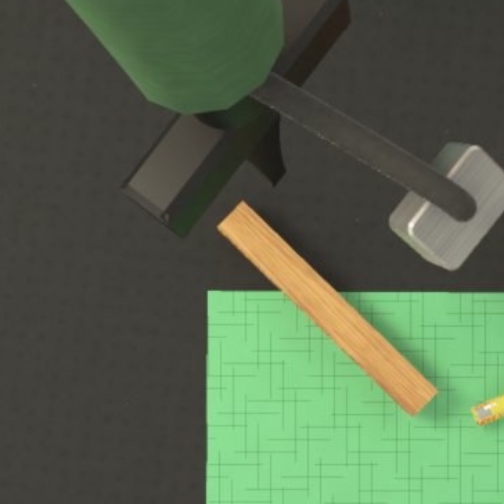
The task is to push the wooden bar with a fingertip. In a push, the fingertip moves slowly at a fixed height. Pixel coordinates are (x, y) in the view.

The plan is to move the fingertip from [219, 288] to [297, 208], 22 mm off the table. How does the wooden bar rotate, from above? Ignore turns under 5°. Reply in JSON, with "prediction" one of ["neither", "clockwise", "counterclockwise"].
{"prediction": "clockwise"}
